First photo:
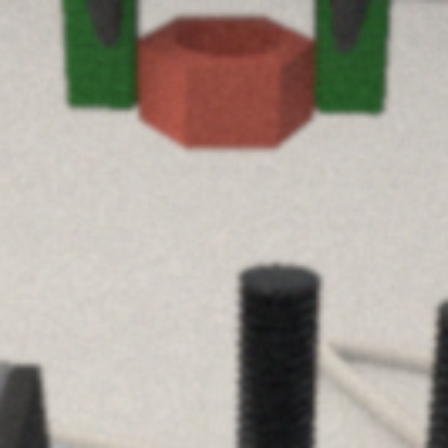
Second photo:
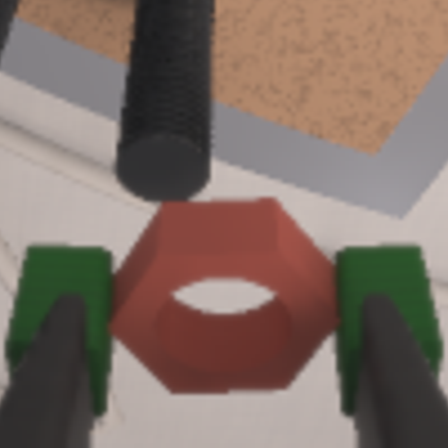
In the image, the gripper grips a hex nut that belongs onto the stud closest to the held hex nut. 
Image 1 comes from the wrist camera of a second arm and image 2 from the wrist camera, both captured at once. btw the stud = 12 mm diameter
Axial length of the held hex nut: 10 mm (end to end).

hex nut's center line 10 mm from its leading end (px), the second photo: (224, 326)
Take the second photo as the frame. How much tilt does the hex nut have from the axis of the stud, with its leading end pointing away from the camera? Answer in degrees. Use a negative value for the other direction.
8
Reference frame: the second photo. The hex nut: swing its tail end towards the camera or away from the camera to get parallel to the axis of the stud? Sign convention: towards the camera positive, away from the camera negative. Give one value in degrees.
-8
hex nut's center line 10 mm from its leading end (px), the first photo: (227, 41)
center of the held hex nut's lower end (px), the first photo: (226, 121)
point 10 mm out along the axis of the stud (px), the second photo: (158, 225)
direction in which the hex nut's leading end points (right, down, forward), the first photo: [-0.04, 0.79, 0.61]
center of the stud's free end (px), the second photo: (162, 172)
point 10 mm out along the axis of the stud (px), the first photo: (281, 203)
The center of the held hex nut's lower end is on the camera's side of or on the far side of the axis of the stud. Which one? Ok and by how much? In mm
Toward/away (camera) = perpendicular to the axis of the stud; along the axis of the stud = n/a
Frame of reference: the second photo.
4 mm to the camera's side
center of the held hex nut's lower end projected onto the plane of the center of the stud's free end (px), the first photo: (226, 284)
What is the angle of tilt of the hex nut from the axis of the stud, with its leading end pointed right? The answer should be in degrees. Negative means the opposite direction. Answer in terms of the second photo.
0
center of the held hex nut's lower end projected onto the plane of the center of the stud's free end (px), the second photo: (224, 148)
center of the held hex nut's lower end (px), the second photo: (224, 269)
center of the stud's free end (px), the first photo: (279, 275)
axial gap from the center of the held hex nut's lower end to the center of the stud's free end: 21 mm
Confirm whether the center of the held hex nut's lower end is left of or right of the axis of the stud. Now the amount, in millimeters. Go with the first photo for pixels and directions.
7 mm left
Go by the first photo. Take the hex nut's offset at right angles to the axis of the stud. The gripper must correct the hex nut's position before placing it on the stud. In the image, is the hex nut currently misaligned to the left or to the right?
To the left
